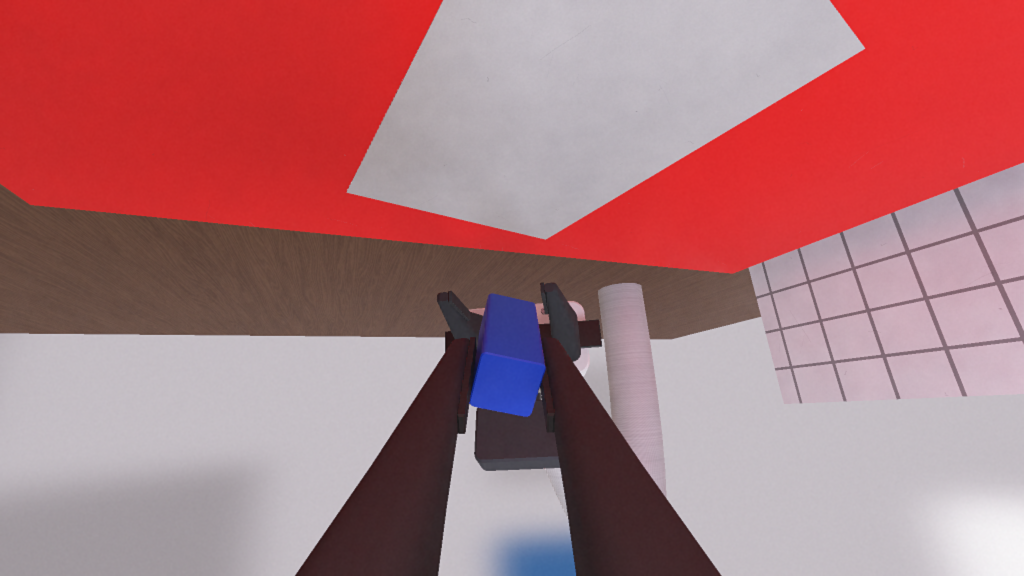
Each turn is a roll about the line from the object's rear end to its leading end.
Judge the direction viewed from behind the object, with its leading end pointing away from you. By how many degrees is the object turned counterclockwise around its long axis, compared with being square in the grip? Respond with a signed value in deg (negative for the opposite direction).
-13.8
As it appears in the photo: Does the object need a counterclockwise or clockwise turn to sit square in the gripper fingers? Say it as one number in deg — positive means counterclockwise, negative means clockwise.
13.8
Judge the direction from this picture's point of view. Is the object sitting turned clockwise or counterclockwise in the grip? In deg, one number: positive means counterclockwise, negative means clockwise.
-13.8
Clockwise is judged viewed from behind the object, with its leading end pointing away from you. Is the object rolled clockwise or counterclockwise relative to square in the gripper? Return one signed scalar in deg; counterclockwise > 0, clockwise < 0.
-13.8
